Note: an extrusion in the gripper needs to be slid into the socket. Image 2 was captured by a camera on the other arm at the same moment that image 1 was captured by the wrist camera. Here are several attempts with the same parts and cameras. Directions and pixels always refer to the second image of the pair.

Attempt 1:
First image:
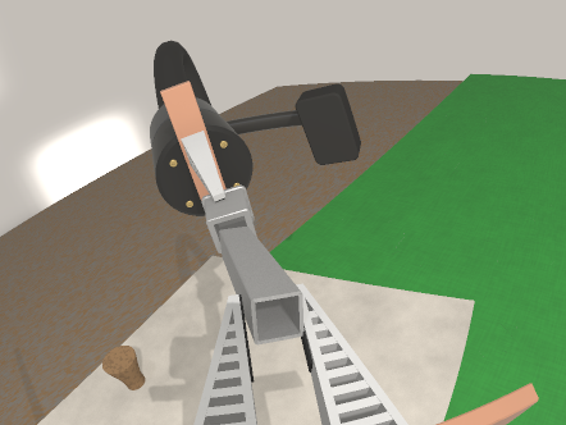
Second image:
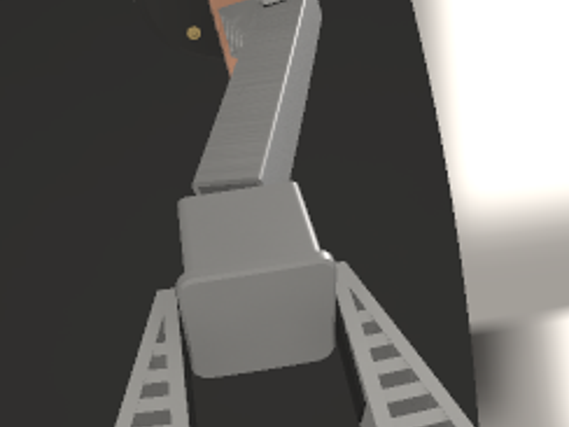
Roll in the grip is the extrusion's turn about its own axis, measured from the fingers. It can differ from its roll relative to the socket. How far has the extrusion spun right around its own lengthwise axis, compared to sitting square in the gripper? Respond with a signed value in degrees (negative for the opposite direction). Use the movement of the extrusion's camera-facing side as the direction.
-3
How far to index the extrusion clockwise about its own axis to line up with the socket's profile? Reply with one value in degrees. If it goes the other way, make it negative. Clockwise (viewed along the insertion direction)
-12
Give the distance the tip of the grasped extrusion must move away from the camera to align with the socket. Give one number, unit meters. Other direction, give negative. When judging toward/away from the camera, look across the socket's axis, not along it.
0.0002
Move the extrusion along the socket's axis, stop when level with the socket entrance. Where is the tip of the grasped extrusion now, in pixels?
[241, 233]

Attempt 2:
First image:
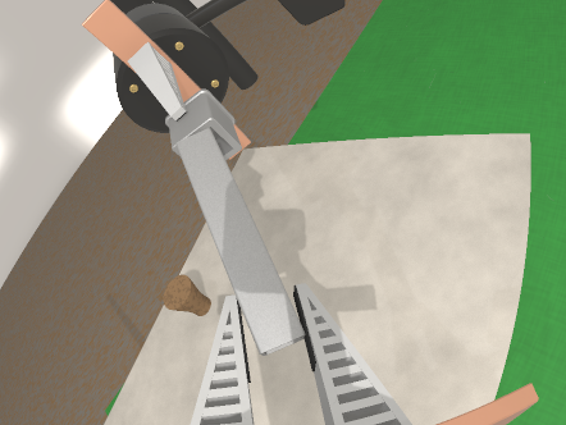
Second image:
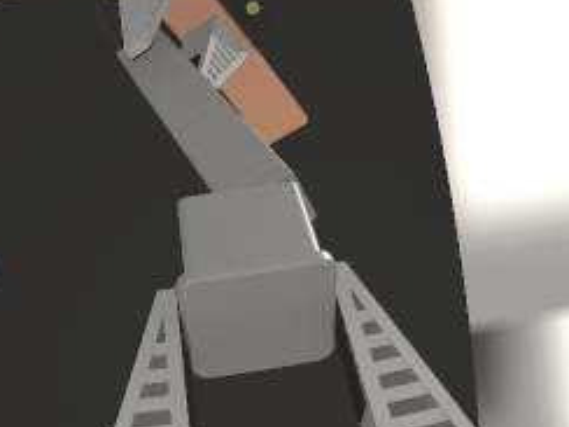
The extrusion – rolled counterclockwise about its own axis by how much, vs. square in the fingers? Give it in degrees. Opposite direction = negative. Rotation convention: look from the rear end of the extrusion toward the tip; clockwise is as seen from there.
7
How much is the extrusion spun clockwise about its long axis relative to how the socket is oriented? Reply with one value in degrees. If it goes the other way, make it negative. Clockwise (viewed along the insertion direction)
21
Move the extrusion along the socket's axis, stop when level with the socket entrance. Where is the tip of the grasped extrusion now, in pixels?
[279, 230]

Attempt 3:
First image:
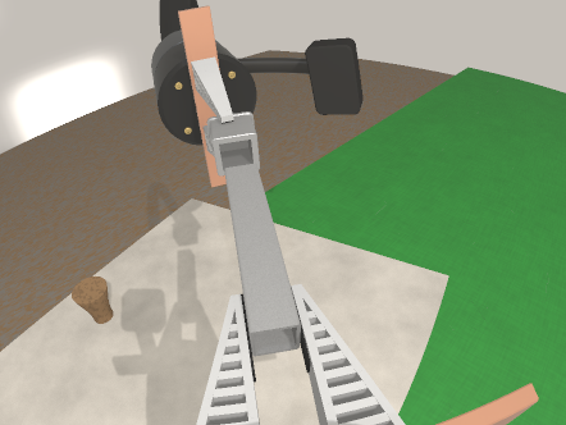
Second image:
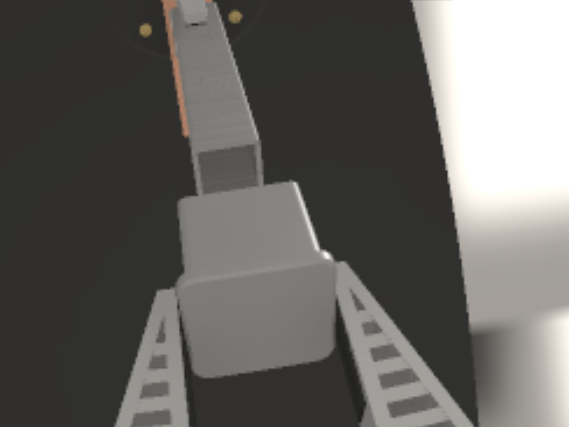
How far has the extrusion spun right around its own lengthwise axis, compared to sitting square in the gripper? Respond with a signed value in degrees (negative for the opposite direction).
0
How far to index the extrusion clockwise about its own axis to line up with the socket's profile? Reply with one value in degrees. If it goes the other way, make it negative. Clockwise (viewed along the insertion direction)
0
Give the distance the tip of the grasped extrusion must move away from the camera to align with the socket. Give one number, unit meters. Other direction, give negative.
0.0000
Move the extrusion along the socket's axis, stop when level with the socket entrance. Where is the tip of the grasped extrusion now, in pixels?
[242, 234]

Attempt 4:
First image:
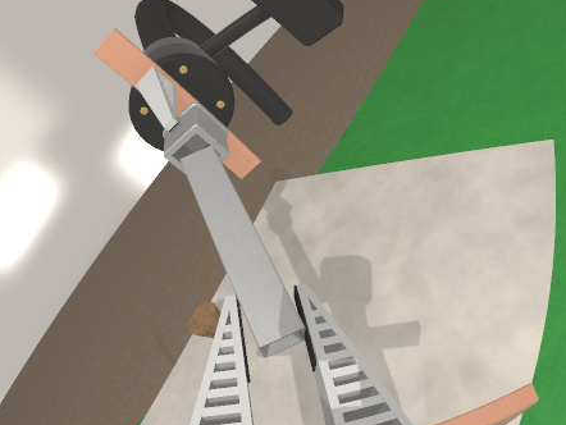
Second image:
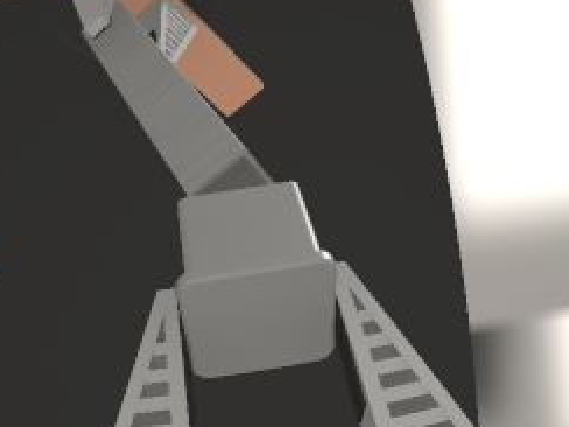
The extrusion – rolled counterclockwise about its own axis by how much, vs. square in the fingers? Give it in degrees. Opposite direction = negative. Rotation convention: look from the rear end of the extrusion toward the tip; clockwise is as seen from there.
6
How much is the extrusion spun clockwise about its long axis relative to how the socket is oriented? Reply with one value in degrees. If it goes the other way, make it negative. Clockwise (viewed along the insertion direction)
27
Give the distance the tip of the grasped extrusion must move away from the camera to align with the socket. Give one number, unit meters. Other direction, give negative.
0.0025
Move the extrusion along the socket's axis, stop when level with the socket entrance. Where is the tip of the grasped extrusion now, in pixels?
[241, 224]

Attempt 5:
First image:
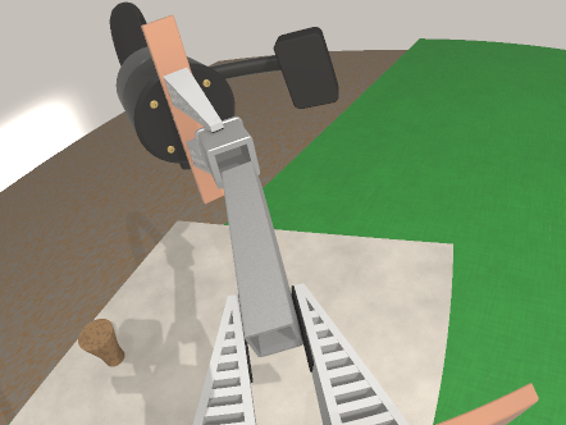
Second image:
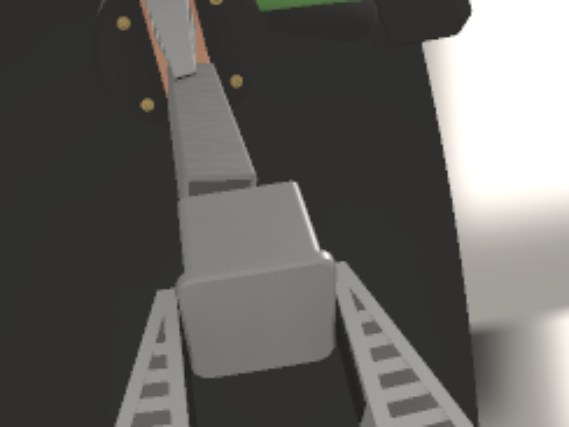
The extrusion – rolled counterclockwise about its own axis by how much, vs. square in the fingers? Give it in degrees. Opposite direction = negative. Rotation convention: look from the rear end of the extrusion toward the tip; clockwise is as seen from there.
14
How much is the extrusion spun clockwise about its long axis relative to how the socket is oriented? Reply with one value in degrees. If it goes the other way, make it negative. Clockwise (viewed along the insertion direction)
-8
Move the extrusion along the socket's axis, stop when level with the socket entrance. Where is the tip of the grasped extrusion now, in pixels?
[225, 237]

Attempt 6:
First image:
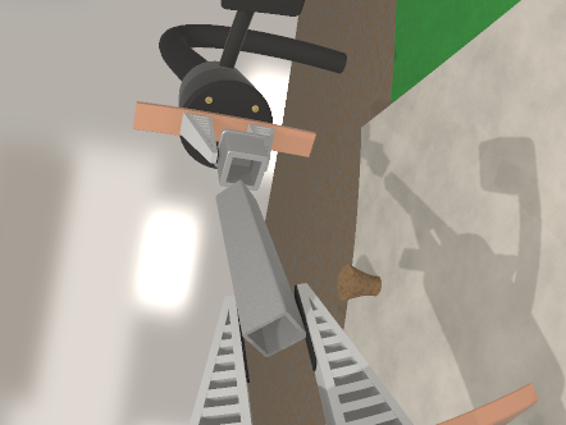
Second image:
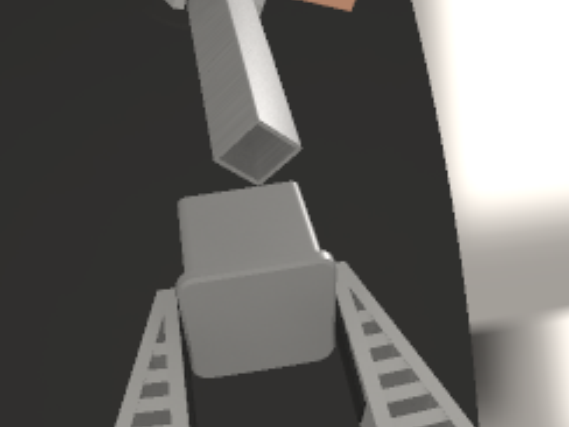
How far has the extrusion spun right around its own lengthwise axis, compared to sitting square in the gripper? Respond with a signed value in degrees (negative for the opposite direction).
26
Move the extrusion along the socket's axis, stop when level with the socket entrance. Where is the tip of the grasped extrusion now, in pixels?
[279, 227]
